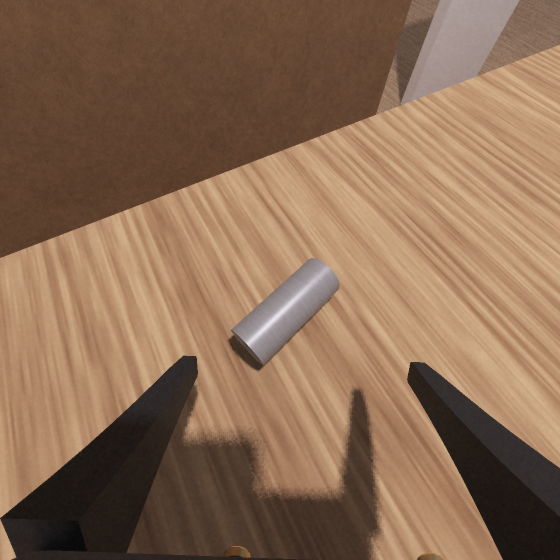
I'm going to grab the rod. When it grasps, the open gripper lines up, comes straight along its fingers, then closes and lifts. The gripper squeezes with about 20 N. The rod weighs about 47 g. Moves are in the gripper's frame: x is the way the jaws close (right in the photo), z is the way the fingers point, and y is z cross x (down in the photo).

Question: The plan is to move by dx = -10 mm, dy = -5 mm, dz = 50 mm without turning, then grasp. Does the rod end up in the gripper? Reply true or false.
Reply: false

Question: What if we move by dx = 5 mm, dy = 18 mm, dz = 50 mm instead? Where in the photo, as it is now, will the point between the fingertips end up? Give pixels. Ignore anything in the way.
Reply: (304, 345)

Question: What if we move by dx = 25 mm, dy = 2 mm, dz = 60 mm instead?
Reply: (334, 316)

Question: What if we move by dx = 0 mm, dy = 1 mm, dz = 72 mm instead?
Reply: (296, 307)
